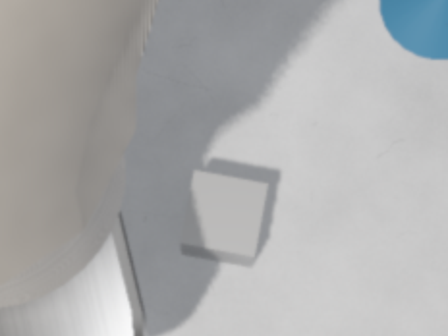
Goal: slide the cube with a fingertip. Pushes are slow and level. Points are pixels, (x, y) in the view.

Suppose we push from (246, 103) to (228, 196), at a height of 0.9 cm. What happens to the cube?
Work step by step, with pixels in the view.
In the view, it goes mostly down.
The center of mass is at (223, 220).
The push's line passes through the center of mass.
Pushing down, through the center of mass, slides it with almost no turn.
Answer: It slides along with almost no turn.
